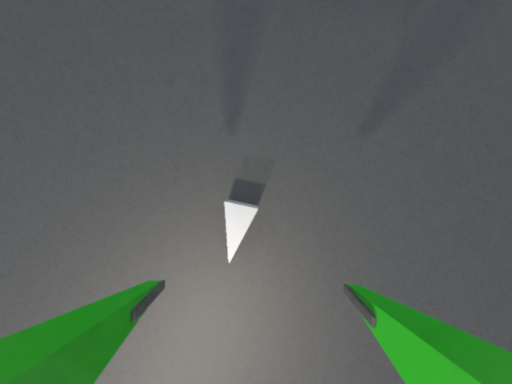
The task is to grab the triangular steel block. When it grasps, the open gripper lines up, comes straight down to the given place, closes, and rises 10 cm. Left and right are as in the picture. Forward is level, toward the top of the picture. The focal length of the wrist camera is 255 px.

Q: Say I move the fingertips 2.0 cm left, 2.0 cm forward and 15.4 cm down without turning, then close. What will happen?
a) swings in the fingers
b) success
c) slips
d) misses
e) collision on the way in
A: b

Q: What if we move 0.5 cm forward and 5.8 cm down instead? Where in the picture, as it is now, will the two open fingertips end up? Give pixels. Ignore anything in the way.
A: (190, 250) and (318, 253)

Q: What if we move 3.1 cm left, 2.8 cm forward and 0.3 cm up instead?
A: (108, 238) and (291, 242)
